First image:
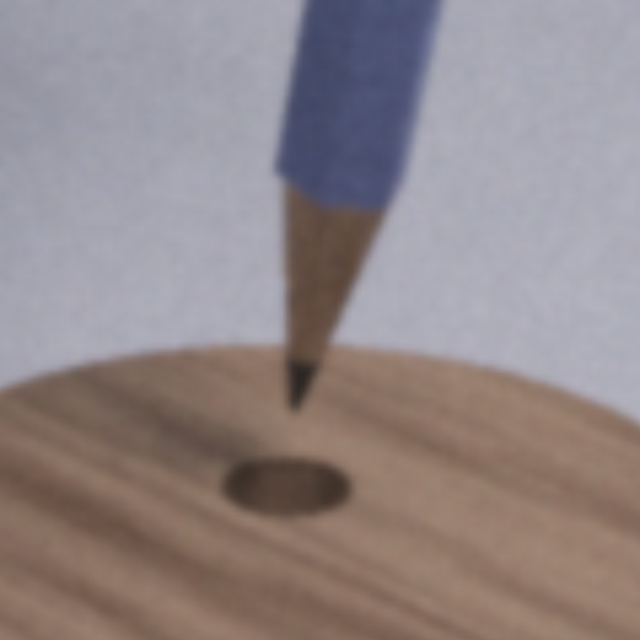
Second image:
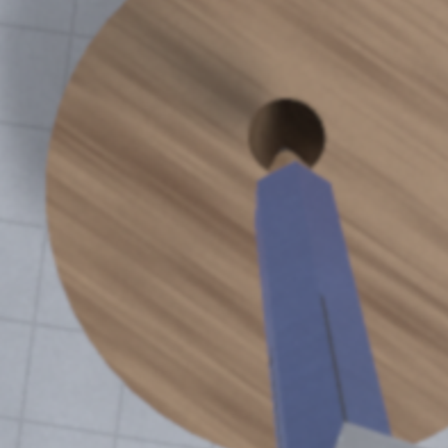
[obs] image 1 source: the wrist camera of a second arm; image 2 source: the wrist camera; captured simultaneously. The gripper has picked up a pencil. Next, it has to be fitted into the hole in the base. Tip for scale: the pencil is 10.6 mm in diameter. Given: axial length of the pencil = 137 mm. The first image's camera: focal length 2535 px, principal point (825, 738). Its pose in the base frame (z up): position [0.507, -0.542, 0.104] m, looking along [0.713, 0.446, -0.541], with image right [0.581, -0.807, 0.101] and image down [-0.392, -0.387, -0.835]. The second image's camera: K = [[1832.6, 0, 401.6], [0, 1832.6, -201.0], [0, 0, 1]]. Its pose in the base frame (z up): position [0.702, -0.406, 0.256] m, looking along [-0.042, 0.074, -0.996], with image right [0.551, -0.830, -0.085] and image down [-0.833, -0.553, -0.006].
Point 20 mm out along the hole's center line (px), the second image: (263, 164)
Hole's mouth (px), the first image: (287, 486)
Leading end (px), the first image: (294, 407)
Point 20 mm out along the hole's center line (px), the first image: (283, 267)
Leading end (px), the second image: (284, 151)
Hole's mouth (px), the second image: (286, 137)
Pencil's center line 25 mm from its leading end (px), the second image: (294, 209)
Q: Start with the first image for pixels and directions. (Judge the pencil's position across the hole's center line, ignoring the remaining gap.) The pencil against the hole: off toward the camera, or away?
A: toward the camera
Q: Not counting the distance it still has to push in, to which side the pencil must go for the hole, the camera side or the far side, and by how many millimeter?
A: To the far side, 1 mm.
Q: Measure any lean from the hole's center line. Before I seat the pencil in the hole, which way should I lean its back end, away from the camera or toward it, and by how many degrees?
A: Away from the camera, by 8.3 degrees.
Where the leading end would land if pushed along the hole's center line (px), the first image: (295, 490)
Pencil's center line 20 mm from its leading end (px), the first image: (335, 199)
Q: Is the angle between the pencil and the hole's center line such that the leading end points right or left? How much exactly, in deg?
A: 9.7° left
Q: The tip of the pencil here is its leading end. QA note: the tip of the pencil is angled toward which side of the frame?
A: Left
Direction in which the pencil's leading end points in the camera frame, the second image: [-0.11, -0.10, 0.99]
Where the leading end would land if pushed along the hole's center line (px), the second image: (292, 141)
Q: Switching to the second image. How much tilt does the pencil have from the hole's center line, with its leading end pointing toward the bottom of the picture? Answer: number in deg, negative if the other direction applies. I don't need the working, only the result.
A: -5.9
